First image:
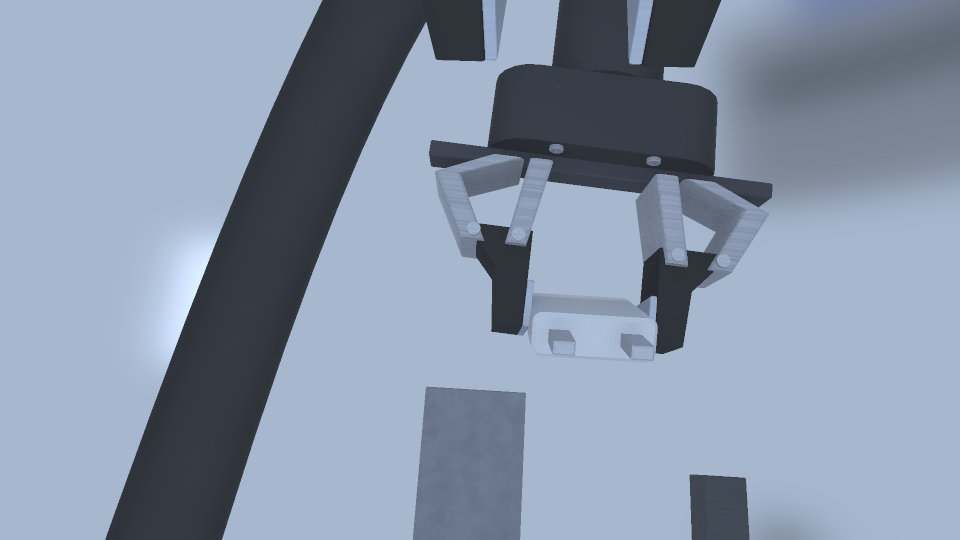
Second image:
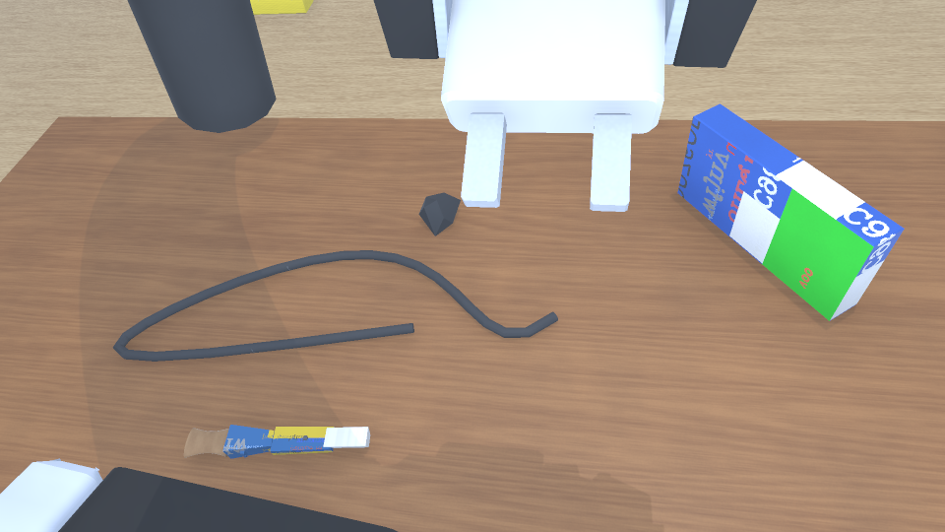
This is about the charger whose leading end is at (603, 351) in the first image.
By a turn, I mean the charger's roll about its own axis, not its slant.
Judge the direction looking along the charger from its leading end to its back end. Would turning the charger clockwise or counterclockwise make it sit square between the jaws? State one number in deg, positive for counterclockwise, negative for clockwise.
-4
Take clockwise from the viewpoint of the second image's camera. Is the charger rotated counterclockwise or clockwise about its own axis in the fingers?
Counterclockwise
